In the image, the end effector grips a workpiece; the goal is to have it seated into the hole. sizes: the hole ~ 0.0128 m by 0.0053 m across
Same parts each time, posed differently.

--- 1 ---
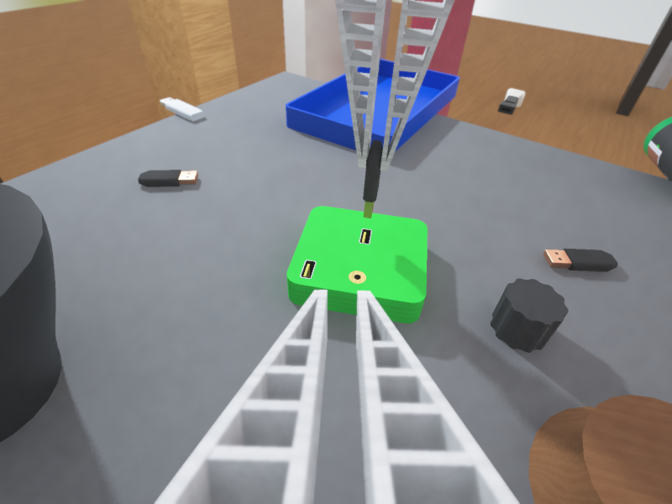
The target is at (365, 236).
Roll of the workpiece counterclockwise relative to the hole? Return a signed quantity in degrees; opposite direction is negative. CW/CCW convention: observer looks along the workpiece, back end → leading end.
0
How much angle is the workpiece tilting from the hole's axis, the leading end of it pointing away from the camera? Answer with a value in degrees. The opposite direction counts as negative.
0
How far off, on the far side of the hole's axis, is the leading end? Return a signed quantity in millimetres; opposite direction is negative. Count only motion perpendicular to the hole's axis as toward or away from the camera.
0
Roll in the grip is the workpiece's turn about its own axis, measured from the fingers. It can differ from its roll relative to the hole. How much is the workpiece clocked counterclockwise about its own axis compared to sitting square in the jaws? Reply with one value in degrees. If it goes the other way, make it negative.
0
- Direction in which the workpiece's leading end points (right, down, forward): [-0.04, 0.73, 0.68]

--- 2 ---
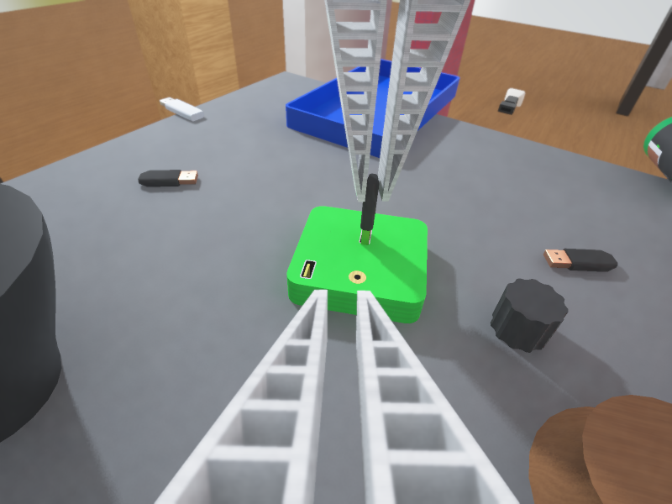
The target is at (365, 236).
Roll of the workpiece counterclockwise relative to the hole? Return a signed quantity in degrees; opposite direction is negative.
1
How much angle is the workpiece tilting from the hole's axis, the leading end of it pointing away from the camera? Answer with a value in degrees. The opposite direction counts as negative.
0
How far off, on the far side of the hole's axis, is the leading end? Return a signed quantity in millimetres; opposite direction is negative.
-2
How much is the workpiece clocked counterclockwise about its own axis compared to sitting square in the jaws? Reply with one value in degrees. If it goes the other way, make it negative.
-15
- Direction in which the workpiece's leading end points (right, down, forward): [-0.04, 0.73, 0.68]

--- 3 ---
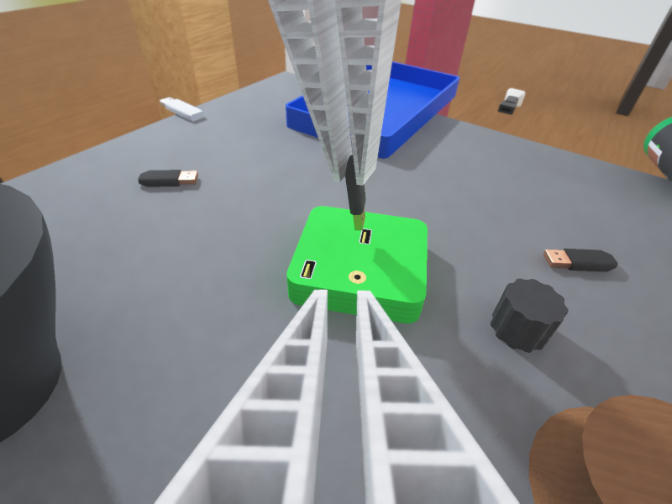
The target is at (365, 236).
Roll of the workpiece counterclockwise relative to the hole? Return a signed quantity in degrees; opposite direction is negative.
-1
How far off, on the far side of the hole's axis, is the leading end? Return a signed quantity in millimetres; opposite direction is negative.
-3
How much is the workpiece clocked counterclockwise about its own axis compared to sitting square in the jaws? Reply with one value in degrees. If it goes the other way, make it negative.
16
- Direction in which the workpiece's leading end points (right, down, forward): [0.13, 0.74, 0.66]

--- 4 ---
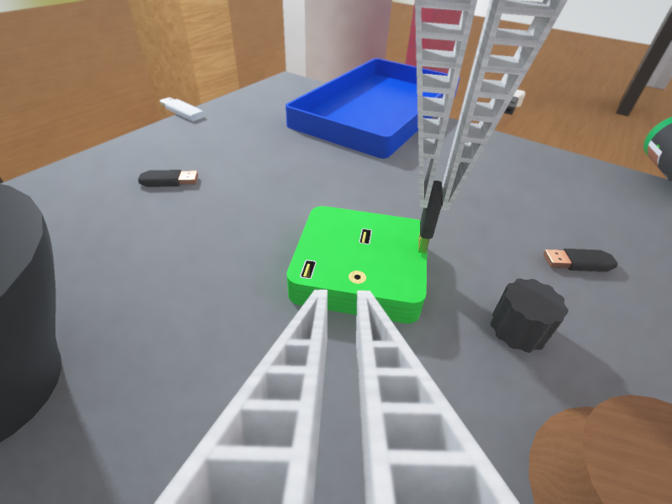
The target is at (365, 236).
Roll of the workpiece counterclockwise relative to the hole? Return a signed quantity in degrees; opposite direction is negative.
1
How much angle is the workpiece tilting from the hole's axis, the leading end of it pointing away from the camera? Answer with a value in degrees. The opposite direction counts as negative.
0
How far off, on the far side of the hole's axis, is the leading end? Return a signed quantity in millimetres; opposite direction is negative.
-2
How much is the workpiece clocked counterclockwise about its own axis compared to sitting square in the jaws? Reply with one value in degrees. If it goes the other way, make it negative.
0
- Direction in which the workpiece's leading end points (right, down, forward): [-0.04, 0.73, 0.68]

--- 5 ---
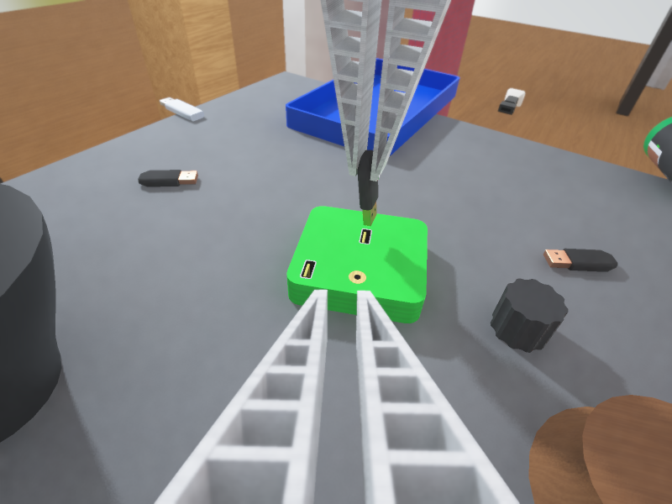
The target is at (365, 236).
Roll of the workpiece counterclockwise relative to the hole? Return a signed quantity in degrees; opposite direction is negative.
-11
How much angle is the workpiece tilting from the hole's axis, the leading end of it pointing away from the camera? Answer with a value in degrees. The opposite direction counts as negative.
0
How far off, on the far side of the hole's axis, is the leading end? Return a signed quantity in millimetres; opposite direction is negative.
0
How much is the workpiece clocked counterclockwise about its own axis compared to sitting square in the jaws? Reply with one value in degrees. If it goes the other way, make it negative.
0
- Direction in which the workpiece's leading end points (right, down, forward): [0.10, 0.74, 0.66]

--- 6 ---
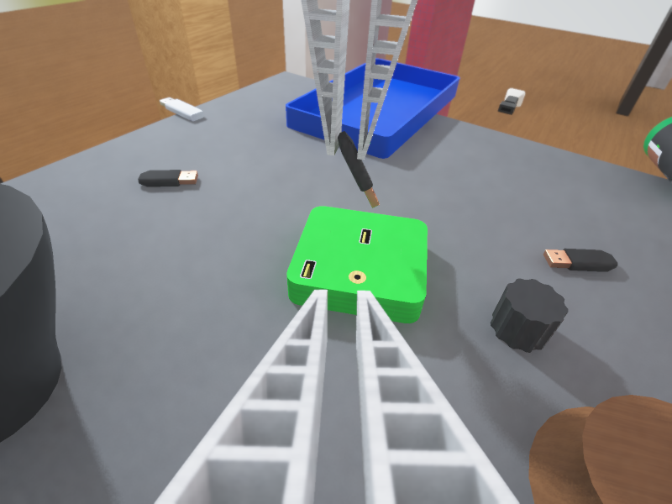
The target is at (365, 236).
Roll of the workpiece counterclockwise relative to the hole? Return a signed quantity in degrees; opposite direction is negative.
18
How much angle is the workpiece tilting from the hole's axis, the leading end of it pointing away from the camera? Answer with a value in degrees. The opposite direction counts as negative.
-1
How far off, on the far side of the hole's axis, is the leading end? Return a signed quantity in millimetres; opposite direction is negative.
-1
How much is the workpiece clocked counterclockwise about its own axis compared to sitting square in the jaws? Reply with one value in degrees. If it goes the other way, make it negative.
19
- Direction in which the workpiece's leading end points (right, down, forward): [0.44, 0.71, 0.55]

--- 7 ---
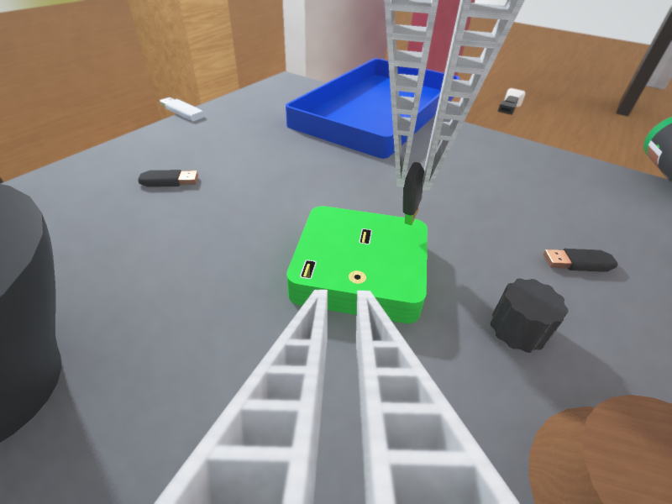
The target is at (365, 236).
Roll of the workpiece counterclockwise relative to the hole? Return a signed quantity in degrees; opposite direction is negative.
-16
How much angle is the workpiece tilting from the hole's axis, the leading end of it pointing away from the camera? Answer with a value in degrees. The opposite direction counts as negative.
18
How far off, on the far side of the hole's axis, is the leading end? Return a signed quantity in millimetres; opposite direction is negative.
12
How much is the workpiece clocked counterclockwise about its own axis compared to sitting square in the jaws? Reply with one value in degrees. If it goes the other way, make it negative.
-15
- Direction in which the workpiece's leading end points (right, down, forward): [0.14, 0.50, 0.85]

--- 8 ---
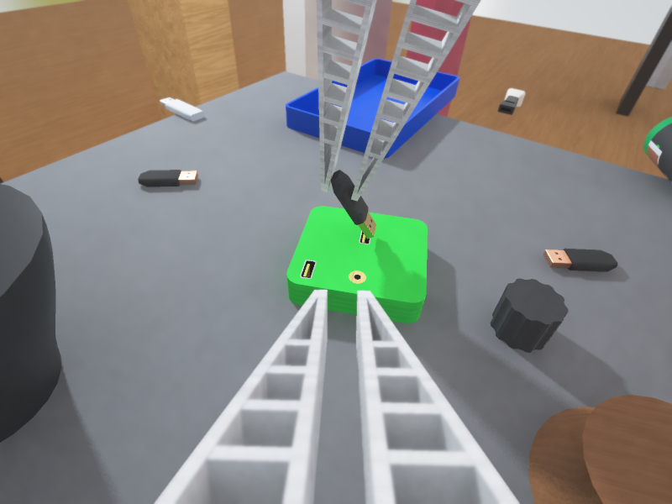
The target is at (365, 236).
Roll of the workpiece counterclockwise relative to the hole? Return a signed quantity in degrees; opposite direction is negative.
-1
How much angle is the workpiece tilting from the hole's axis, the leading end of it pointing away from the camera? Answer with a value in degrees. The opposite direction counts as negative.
-3
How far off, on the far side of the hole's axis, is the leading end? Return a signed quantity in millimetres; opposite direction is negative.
-2
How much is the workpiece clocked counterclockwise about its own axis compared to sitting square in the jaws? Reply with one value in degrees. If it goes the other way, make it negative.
0
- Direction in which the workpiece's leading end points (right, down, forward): [0.52, 0.70, 0.49]
